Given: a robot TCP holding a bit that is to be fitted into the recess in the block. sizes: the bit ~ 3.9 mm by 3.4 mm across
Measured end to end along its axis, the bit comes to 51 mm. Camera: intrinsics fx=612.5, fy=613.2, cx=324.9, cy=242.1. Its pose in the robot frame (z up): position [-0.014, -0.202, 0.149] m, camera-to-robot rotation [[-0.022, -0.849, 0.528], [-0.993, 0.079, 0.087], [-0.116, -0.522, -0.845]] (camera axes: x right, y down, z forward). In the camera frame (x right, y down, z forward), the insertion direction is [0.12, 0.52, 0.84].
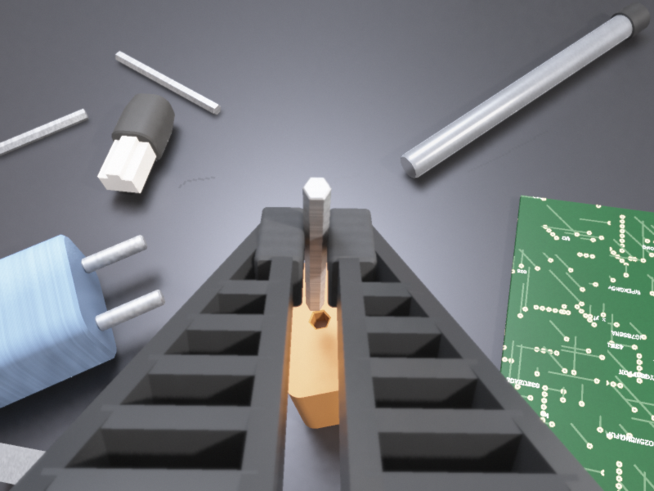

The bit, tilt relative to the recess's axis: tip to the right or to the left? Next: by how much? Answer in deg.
5° left
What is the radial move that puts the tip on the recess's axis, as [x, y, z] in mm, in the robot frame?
[0.2, 0.0, 0.0]
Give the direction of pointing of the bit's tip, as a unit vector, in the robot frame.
[0.15, 0.13, -0.98]
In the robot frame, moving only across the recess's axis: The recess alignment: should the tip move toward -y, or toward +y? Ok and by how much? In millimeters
0.0 mm
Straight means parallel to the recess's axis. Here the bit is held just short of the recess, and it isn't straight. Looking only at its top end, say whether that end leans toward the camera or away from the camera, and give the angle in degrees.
Toward the camera, 10°
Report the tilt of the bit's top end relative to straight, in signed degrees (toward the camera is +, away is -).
+10°
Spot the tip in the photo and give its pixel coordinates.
(314, 303)
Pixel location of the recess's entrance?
(319, 319)
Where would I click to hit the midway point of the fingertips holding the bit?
(316, 231)
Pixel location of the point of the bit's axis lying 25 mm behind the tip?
(315, 260)
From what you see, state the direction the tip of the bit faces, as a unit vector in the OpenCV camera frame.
[-0.02, 0.40, 0.92]
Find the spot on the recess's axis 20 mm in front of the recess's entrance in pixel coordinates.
(307, 277)
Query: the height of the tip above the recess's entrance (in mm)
8.5
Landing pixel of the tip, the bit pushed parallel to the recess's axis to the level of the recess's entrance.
(319, 320)
